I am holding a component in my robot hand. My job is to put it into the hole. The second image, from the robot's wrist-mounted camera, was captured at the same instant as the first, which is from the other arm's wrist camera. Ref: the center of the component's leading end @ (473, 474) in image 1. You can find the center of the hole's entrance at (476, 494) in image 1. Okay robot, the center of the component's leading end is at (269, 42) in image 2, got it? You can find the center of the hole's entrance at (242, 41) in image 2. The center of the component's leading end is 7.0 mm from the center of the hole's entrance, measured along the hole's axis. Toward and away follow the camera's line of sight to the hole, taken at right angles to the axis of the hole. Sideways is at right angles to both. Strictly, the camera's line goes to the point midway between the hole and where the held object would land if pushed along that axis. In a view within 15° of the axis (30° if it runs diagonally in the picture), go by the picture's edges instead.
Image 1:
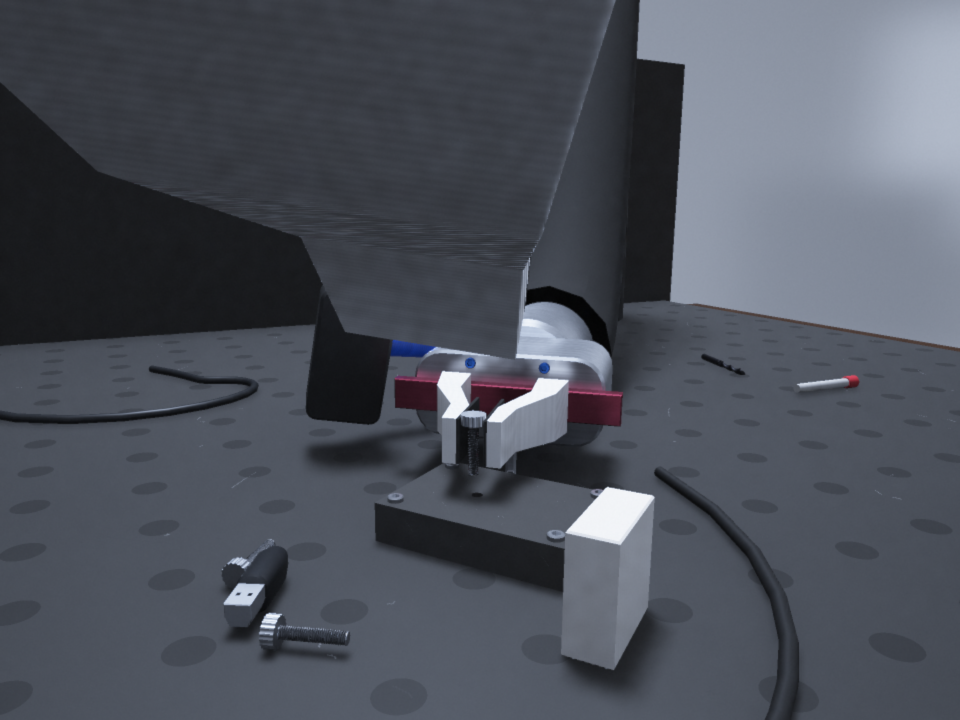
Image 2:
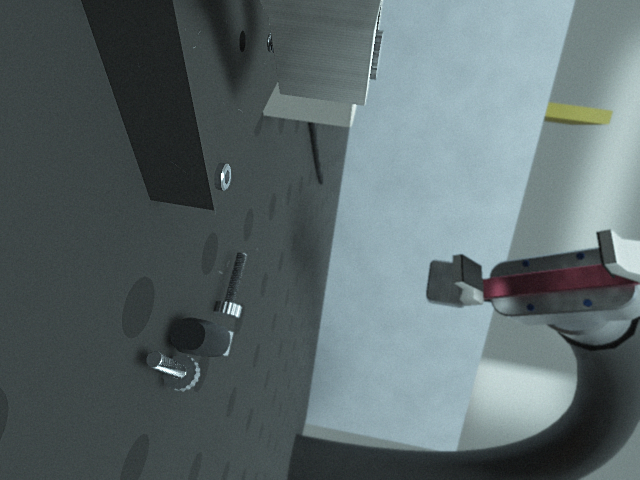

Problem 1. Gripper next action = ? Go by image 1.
Shift the component 1.4 mm right and 2.8 mm toward the camera. Then guide it straight in.
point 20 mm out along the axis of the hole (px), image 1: (477, 444)
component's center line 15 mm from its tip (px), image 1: (473, 436)
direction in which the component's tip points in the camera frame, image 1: [0.00, 0.98, 0.20]
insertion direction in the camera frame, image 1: [-0.01, 0.98, 0.21]
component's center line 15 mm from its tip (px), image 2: (337, 50)
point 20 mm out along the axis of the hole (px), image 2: (330, 52)
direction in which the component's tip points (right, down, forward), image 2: [-0.98, -0.16, 0.10]
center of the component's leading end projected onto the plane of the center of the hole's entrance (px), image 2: (238, 38)
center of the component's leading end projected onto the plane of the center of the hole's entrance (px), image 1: (473, 492)
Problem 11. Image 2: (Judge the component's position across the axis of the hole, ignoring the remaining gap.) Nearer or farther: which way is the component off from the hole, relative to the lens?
Nearer
